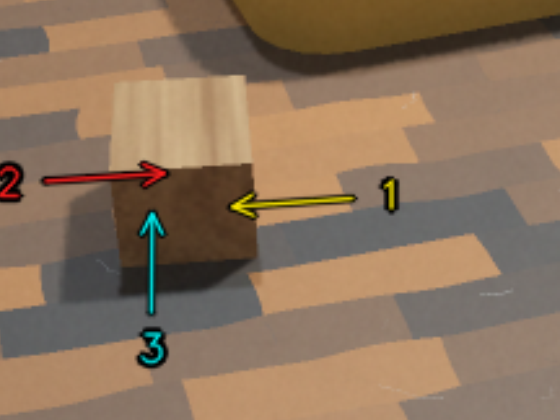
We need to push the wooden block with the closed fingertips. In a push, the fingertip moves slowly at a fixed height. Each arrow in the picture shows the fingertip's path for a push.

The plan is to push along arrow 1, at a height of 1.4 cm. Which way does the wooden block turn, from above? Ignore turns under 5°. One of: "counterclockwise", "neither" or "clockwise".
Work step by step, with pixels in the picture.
The push goes from (352, 198) to (232, 206).
In the picture, it goes mostly left.
The center of mass is at (184, 168).
The push's line passes below the center of mass.
Pushing left, below the center of mass, turns it clockwise.
Answer: clockwise
